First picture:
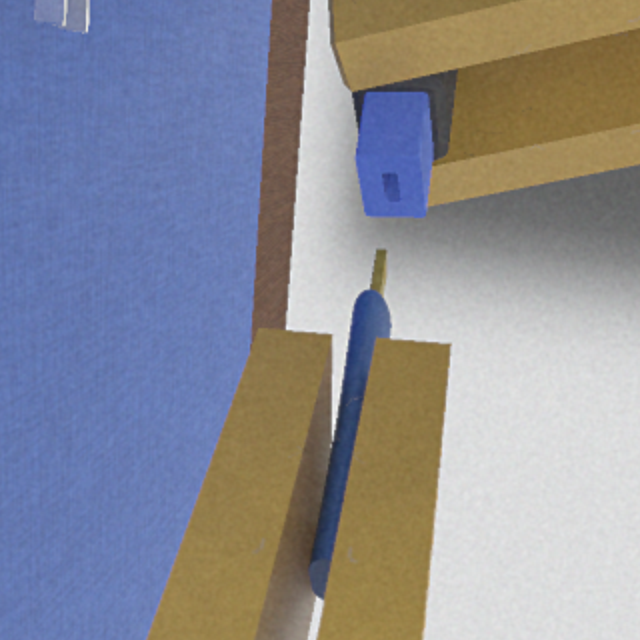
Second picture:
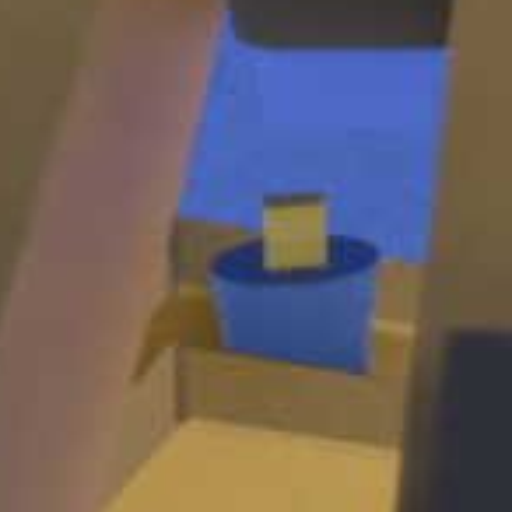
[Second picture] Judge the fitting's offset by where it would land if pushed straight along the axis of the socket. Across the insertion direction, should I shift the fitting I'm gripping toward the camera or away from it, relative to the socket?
I should shift it away from the camera.

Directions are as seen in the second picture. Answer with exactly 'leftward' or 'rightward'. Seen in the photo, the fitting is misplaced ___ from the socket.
leftward

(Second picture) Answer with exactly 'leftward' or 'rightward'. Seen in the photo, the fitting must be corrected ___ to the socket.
rightward
